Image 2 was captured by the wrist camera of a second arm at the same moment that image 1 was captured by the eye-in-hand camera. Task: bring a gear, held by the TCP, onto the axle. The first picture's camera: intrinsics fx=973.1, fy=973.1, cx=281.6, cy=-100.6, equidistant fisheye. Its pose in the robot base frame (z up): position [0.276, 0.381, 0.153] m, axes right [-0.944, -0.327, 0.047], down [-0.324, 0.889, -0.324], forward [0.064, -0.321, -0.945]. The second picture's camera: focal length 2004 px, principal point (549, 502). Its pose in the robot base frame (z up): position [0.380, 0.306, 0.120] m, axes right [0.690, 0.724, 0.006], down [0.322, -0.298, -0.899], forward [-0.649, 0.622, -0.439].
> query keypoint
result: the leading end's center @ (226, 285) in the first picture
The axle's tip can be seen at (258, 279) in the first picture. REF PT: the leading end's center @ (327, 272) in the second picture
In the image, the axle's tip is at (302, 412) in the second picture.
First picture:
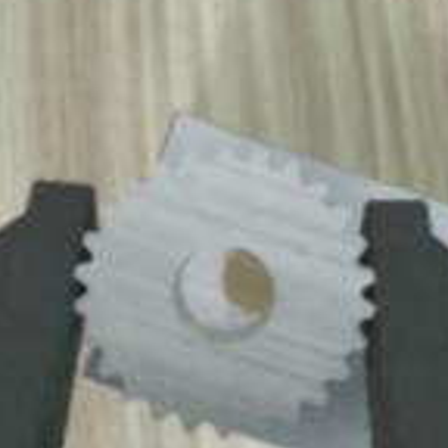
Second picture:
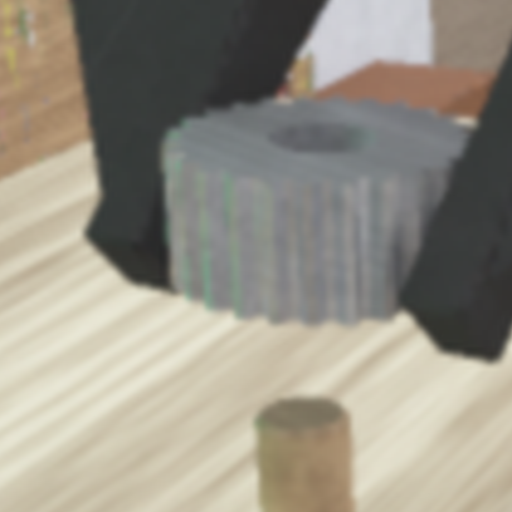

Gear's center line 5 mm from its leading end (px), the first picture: (225, 289)
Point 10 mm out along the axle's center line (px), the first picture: (261, 286)
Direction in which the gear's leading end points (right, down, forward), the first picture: [-0.04, 0.32, 0.95]
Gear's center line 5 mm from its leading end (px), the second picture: (325, 201)
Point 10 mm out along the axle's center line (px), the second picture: (295, 280)
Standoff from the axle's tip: 11 mm
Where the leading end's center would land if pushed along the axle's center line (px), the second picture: (333, 420)
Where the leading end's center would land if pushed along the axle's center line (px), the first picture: (227, 277)
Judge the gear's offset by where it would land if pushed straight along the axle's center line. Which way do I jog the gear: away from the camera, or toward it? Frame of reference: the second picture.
away
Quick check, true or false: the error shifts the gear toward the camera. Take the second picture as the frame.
True
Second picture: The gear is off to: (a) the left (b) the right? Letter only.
b
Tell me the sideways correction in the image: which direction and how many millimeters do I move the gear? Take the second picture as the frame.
Left, 2 mm
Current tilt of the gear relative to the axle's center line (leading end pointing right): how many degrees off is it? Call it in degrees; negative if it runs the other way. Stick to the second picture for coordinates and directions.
-1
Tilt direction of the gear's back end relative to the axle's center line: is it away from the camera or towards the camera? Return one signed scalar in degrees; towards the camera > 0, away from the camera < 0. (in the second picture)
0
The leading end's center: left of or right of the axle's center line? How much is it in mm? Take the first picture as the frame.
Left, 3 mm
